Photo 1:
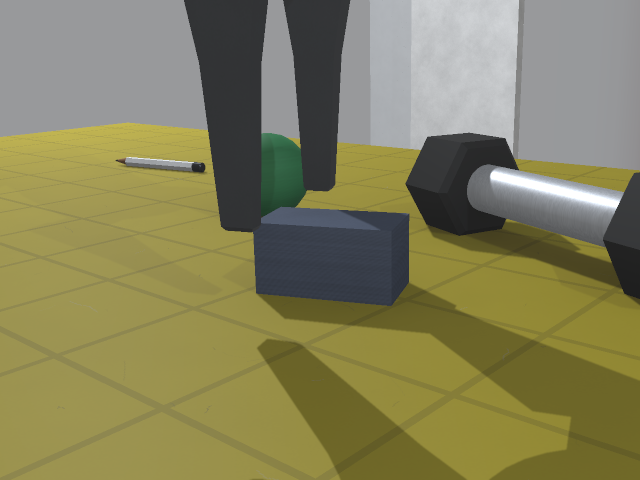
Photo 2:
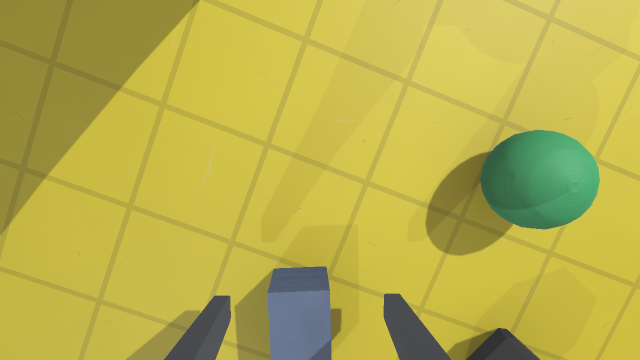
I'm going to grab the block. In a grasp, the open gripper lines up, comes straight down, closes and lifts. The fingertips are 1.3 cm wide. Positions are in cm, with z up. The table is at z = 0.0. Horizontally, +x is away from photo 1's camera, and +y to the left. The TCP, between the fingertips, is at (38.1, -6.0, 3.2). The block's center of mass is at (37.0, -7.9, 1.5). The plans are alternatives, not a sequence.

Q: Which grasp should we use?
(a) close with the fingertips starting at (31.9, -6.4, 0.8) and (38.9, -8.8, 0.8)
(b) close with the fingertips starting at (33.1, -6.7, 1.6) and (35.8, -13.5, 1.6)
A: (a)
